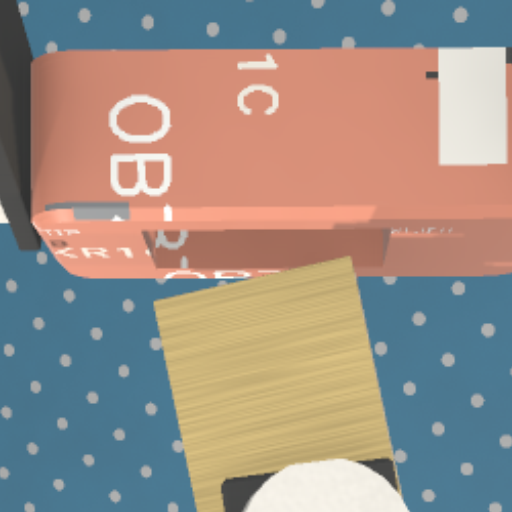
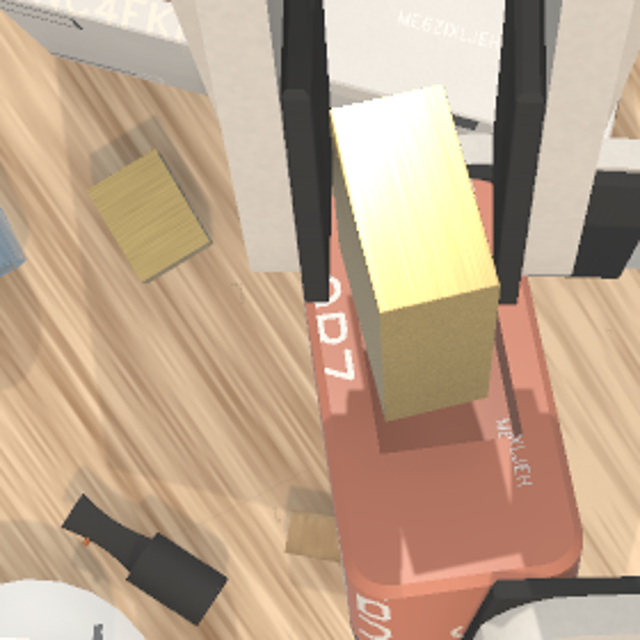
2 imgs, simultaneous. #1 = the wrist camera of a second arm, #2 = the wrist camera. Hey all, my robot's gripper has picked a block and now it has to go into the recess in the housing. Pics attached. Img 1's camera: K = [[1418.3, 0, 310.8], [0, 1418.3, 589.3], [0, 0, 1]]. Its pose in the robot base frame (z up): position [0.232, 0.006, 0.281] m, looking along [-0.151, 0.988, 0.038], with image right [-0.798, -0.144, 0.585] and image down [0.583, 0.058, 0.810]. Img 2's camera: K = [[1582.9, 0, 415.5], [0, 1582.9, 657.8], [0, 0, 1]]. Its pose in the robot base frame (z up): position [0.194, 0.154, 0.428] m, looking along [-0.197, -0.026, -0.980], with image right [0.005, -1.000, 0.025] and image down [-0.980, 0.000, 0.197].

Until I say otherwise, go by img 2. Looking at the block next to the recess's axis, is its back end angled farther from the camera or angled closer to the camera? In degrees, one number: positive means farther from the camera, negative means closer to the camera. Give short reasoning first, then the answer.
Leading end at (412, 321)
20 mm back along its center line: (411, 229)
If it were straight, that would be at (409, 193)
The difference has a component of 33.7 px closer to the camera
At about 8.58 px/mm, that's 33.7 / 8.58 = 3.9 mm
Its back end leans asin(3.9 / 20) = 11° that way, so its leading end points farther from the camera
Answer: -11
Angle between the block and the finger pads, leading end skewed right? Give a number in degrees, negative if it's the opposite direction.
1
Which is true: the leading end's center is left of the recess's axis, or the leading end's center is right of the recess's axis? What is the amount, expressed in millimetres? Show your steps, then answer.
Leading end at (412, 321), recess at (434, 347)
Gap along the axis ≈ 3.5 mm
Pushed straight in, it lands at (413, 341)
Its miss has a component of 20.7 px left
Scale that way ≈ 9.35 px/mm
Offset = 20.7 / 9.35 = 2.2 mm
Answer: Left, 2.2 mm
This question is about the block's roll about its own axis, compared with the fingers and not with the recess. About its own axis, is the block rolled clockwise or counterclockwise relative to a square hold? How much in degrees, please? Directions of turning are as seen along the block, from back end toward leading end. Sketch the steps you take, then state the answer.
Across its leading end, its midline runs from (362, 333) to (463, 309)
Square in the fingers, that would run from (360, 321) to (464, 321)
So it's rolled about 15° counterclockwise
Answer: Counterclockwise, 15 degrees
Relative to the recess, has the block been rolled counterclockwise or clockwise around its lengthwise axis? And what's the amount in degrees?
Counterclockwise, 6 degrees
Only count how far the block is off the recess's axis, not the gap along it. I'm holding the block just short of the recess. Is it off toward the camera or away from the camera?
It's off away from the camera.
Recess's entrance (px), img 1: (268, 249)
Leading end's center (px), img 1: (257, 288)
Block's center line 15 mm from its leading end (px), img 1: (287, 430)
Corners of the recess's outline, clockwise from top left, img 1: (140, 230), (391, 228), (382, 266), (156, 268)
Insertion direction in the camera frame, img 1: [-0.01, -1.00, 0.02]
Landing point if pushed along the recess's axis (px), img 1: (257, 255)
